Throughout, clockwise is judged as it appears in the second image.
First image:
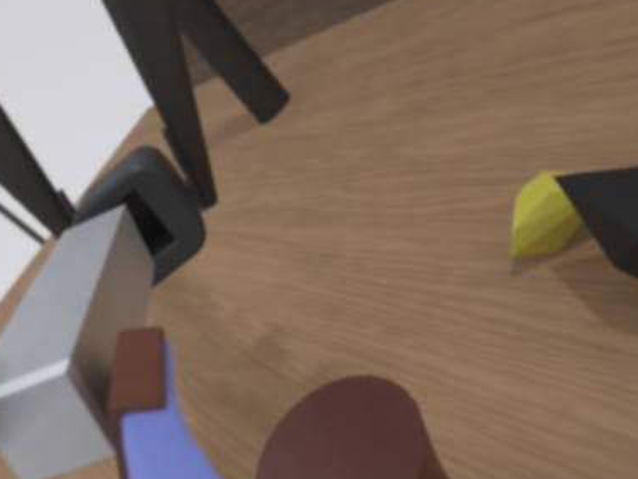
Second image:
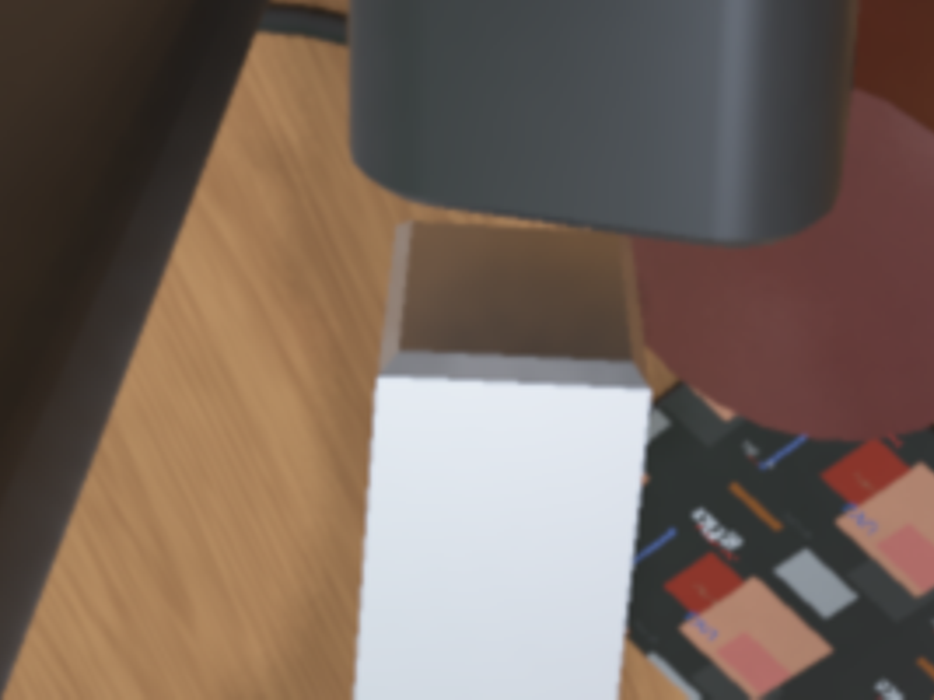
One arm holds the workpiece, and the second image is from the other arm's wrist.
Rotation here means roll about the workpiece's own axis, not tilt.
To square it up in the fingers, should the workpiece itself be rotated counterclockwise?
yes
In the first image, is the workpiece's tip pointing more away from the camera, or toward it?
away
